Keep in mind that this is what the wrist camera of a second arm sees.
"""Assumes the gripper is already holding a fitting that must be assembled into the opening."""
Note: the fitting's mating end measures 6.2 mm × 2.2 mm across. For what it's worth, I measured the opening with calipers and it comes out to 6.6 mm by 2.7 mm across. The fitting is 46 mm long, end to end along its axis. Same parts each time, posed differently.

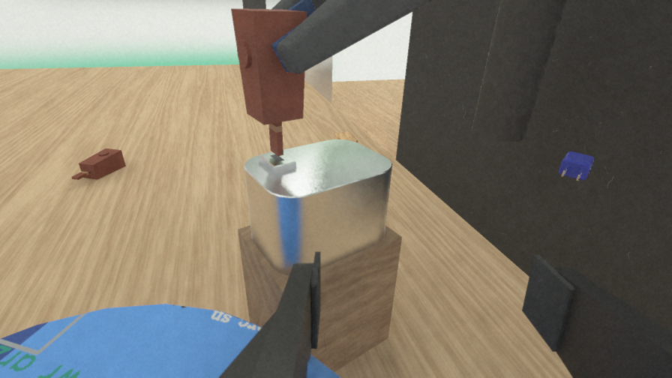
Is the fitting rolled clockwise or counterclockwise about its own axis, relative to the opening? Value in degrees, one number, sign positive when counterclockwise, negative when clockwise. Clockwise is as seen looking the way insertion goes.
0
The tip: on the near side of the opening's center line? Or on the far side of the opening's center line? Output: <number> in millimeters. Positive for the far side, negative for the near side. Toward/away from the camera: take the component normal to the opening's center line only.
0
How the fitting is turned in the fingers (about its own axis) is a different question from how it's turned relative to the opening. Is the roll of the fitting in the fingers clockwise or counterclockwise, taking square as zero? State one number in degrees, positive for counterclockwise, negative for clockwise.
0
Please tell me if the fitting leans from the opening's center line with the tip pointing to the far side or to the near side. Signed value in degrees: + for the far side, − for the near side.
0
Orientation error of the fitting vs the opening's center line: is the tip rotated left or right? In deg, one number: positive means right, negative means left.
0
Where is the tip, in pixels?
[276, 153]
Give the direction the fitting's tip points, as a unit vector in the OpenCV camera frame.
[-0.03, 0.88, 0.47]
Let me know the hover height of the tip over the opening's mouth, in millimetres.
2 mm

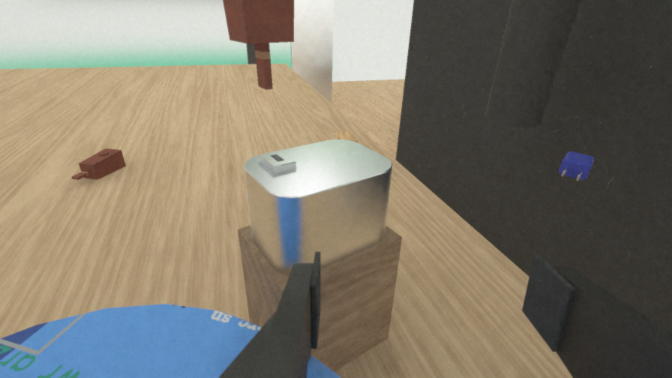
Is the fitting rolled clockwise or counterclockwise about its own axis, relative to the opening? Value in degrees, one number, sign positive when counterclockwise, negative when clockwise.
0
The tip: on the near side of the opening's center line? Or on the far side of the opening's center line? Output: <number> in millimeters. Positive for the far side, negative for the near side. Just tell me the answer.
-5
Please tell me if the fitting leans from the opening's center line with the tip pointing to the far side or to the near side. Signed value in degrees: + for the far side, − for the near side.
-1
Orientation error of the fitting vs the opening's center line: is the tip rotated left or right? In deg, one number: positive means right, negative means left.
+1
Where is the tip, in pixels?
[265, 87]
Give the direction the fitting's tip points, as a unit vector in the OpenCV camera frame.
[-0.01, 0.89, 0.45]
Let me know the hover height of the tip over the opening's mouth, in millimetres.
26 mm
